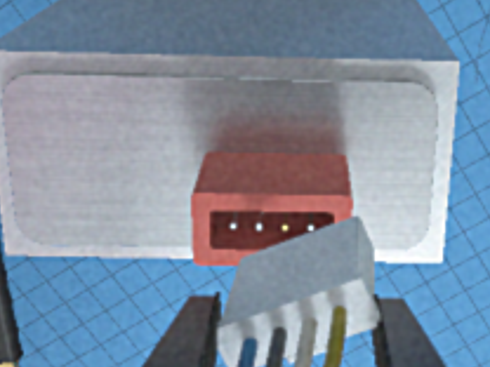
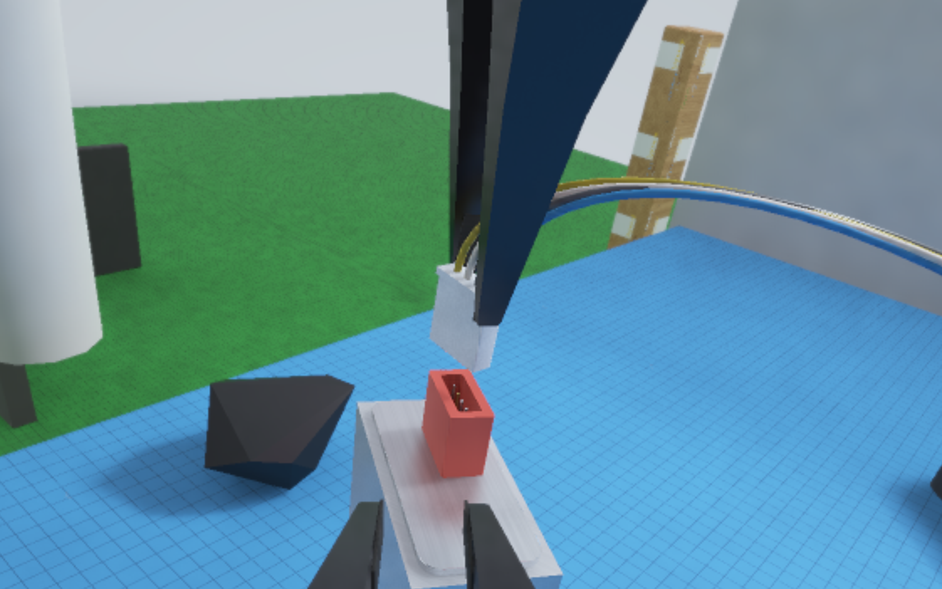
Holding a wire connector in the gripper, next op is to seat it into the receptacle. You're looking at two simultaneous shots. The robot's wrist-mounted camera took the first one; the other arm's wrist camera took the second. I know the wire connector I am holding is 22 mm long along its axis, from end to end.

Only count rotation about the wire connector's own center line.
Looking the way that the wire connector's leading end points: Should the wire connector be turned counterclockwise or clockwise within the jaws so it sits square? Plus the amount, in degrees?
clockwise, 25°
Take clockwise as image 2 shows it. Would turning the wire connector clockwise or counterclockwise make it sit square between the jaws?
clockwise
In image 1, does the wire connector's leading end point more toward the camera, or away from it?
away
